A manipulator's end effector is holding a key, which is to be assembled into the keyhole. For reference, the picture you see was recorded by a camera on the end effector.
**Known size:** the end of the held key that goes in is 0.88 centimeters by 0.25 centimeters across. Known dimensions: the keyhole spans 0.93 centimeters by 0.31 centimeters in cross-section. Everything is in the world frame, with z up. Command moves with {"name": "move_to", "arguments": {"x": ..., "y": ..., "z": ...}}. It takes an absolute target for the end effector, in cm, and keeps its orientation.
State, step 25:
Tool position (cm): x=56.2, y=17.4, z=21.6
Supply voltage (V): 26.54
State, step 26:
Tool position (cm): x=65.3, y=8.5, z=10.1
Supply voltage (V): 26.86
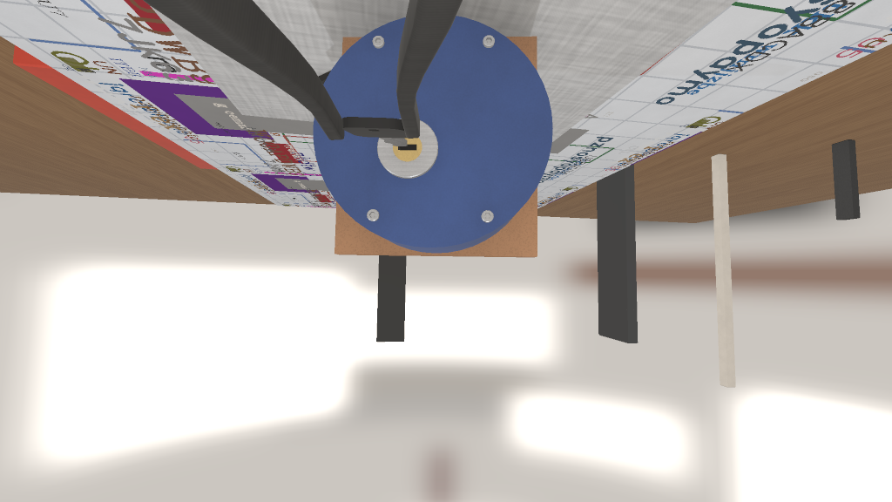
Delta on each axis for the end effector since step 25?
x=9.1, y=-8.9, z=-11.5
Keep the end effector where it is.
{"name": "move_to", "arguments": {"x": 65.3, "y": 8.5, "z": 10.1}}
